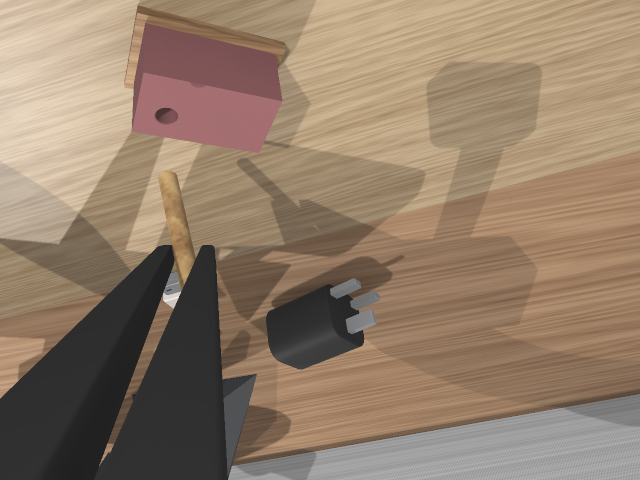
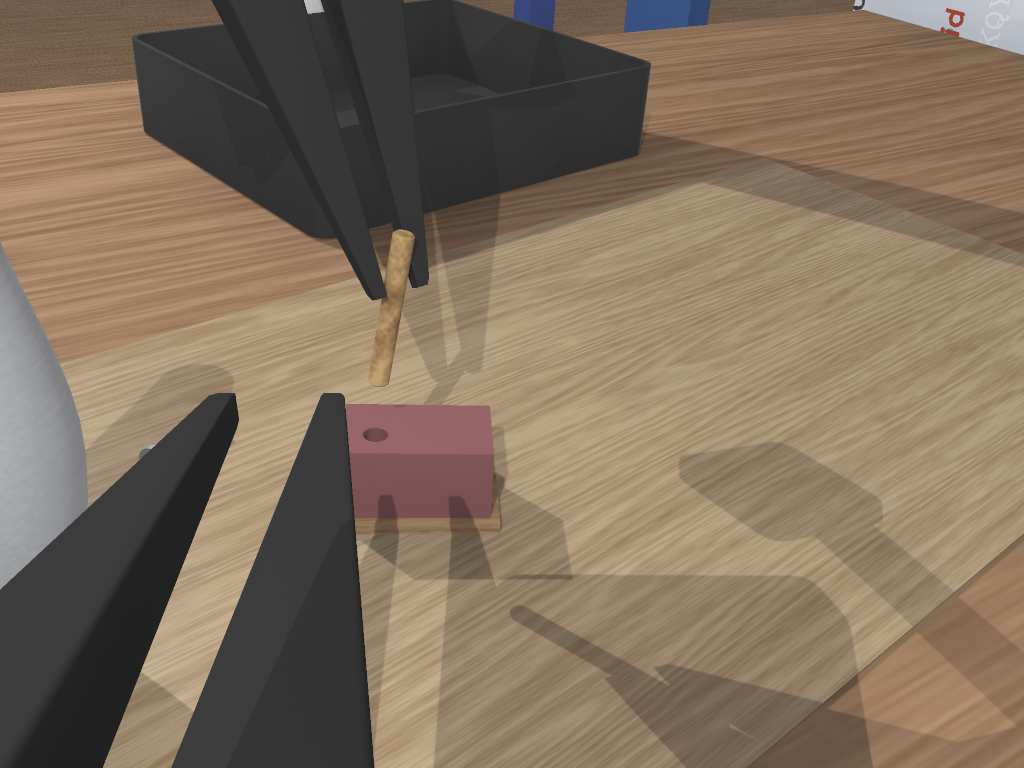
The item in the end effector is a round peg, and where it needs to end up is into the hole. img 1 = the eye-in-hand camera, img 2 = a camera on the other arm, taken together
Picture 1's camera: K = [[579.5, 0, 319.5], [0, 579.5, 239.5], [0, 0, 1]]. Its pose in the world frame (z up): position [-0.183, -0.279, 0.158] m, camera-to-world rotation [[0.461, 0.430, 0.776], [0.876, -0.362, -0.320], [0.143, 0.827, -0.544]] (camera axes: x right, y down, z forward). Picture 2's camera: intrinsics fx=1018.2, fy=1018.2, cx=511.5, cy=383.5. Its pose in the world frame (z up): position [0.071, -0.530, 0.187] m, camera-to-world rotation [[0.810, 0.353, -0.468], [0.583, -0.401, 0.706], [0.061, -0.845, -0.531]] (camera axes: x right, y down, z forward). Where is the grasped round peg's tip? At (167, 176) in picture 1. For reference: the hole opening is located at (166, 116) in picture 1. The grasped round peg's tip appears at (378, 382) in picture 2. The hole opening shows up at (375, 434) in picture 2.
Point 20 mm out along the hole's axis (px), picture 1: (166, 167)
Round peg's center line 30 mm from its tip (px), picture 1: (185, 262)
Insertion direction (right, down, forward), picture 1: [-0.14, -0.83, 0.54]
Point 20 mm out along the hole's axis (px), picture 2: (375, 371)
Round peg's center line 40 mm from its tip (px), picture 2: (402, 240)
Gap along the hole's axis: 1.94 cm
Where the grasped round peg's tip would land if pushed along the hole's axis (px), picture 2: (378, 443)
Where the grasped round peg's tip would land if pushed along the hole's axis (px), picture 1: (167, 127)
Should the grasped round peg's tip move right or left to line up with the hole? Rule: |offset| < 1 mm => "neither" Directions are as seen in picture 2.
neither
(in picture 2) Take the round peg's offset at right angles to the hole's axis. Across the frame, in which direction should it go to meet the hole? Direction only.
left
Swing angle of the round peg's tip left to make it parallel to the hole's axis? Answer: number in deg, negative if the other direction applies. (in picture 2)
-9
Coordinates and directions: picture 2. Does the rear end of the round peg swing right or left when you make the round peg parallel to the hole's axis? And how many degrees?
Left, 9°
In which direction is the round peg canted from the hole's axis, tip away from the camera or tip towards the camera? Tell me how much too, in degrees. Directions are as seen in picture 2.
Towards, 1°
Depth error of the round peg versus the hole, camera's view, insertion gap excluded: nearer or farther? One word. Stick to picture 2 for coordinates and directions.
nearer
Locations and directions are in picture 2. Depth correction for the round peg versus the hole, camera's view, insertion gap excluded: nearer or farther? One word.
farther
